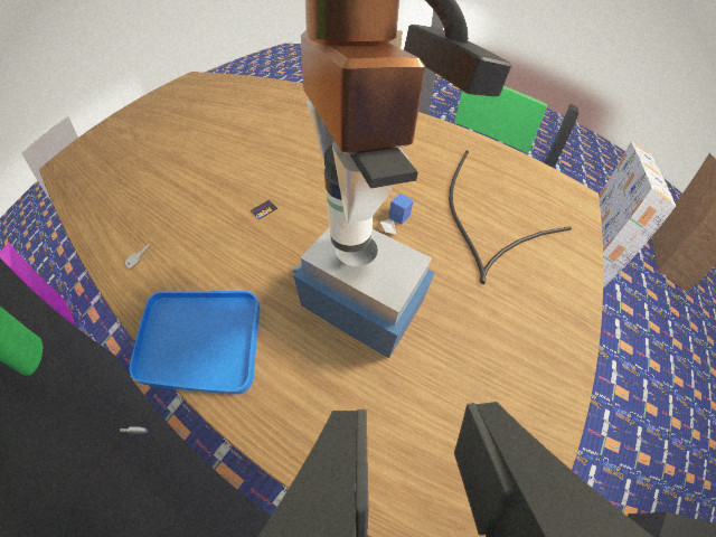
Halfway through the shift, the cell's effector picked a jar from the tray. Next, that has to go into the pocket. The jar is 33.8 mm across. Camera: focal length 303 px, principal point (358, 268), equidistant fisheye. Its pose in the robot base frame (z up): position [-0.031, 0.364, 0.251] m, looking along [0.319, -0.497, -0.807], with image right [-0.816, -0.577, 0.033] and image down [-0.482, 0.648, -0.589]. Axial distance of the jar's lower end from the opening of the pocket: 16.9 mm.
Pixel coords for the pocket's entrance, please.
(356, 249)
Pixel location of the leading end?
(350, 237)
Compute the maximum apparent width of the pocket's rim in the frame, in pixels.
42 px
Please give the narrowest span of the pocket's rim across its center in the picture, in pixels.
33 px
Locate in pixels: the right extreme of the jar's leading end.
(368, 238)
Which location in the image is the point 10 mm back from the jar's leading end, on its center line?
(350, 229)
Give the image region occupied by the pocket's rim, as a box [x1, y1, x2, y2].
[335, 233, 377, 266]
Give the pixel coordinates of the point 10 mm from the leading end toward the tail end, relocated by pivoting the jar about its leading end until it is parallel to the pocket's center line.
(351, 229)
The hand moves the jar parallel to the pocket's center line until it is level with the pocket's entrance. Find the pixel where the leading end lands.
(350, 250)
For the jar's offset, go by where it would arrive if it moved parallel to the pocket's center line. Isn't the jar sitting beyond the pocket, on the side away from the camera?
No
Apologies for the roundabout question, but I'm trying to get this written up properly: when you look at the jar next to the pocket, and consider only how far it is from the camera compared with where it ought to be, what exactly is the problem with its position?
It's too close to the camera
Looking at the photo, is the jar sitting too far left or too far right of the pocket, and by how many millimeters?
Too far left, 5.2 mm
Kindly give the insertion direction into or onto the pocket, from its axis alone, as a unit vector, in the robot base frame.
[0.00, 0.00, -1.00]
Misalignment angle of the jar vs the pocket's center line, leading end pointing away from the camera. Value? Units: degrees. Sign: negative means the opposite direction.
1
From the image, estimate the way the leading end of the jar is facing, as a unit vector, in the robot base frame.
[-0.01, -0.03, -1.00]
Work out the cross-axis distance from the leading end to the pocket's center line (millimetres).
5.6 mm
